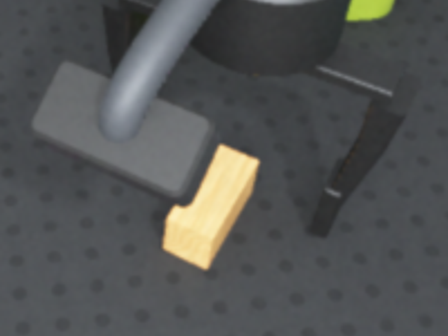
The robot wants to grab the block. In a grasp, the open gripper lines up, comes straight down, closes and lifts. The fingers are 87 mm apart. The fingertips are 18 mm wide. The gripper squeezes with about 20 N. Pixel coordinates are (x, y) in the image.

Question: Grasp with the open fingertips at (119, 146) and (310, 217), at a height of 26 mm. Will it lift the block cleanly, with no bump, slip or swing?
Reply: No.
